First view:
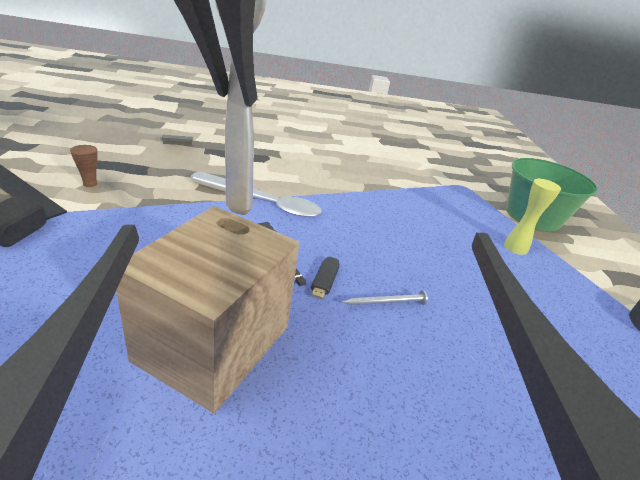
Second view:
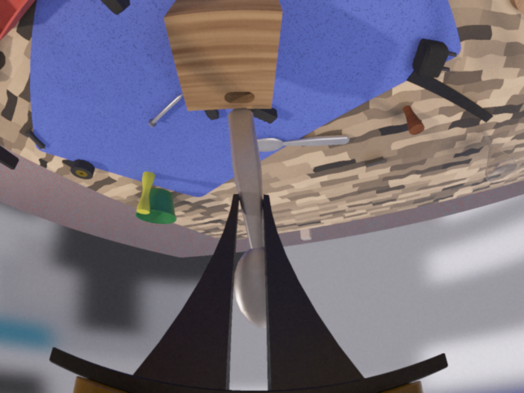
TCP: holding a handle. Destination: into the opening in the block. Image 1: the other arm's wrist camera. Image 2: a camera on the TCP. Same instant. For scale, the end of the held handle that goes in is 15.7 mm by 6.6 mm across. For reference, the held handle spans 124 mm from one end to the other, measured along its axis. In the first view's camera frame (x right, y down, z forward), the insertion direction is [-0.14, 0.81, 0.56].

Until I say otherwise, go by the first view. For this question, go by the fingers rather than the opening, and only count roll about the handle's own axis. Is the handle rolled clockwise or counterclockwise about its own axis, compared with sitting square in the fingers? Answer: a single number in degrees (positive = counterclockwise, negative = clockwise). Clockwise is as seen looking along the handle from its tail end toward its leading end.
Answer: -1
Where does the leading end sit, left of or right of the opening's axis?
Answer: right
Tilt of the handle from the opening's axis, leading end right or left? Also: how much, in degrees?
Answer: 2° right
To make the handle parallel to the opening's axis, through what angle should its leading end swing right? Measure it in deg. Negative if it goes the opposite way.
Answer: -2
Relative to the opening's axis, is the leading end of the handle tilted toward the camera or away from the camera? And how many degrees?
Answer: 8° toward
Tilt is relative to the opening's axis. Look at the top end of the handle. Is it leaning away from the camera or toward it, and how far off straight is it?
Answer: Away from the camera, 8 degrees
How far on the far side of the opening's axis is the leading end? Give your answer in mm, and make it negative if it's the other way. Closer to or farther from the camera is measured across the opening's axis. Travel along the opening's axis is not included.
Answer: 4.2
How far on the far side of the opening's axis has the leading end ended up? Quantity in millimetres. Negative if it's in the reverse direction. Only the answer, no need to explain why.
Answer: 4.2
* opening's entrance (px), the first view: [233, 226]
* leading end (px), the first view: [239, 212]
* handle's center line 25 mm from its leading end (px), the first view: [239, 166]
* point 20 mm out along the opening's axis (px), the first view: [234, 192]
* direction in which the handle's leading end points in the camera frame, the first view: [-0.09, 0.89, 0.46]
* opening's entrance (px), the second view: [239, 97]
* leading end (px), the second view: [239, 110]
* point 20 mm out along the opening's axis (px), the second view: [239, 120]
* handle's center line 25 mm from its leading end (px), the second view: [243, 143]
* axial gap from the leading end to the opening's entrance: 6.2 mm
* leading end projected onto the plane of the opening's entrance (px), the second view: [239, 103]
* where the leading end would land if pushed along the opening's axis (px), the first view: [238, 222]
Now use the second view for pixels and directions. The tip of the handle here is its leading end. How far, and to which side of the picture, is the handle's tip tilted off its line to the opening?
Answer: 6° to the left
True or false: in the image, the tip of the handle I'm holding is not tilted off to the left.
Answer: False
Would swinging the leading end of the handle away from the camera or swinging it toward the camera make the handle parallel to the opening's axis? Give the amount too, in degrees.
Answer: 5° away
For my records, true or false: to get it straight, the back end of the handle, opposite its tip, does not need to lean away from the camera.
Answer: True
